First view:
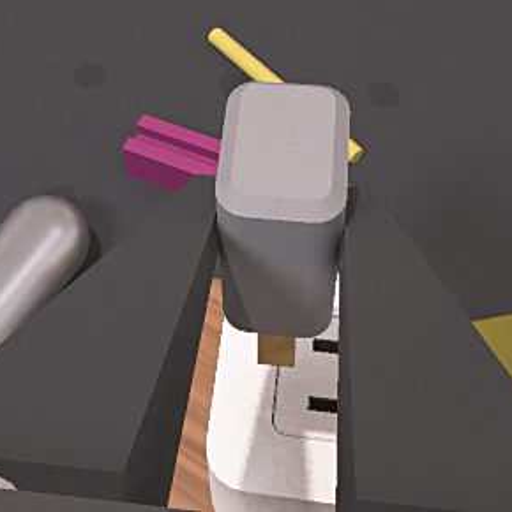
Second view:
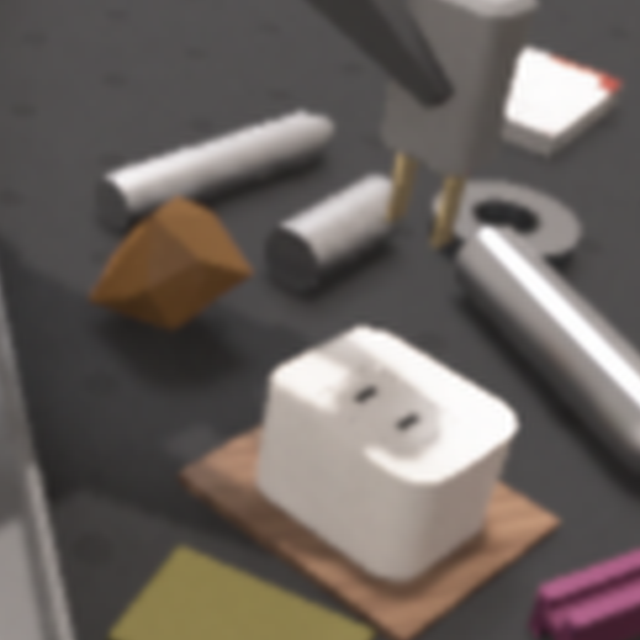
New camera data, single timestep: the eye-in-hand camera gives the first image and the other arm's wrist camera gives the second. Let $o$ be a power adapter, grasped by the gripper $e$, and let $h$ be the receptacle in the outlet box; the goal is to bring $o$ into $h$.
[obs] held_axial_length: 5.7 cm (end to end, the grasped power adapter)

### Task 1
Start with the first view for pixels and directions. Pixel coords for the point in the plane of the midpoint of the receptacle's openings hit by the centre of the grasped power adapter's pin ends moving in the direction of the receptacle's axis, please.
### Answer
[276, 412]
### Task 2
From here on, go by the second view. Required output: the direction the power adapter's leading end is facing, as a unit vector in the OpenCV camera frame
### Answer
[-0.10, 0.79, 0.60]
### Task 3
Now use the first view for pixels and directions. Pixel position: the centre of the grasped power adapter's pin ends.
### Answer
[278, 327]
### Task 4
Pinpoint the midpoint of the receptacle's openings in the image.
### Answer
[329, 375]
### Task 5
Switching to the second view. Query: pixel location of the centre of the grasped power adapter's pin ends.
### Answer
[417, 231]
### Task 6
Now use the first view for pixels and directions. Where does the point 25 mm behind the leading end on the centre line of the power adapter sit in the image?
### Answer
[281, 257]
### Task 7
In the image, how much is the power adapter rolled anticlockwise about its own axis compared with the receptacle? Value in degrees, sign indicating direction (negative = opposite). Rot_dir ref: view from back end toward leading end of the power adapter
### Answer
1.2
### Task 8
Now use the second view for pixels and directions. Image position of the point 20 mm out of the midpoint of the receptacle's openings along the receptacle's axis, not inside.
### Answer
[404, 337]
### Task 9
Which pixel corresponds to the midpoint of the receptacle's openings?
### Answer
[386, 408]
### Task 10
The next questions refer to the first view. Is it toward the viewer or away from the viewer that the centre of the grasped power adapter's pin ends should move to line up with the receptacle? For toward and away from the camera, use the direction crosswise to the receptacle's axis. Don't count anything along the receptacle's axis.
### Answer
Away
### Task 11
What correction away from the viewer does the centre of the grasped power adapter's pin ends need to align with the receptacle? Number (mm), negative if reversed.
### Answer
9.1
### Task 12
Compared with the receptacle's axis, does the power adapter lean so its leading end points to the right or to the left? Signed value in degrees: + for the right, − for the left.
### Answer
0.0
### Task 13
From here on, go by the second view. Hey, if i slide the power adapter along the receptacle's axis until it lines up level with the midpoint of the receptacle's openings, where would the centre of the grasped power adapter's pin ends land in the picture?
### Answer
[383, 373]
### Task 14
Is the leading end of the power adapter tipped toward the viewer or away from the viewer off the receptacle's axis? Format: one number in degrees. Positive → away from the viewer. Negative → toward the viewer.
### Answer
0.0
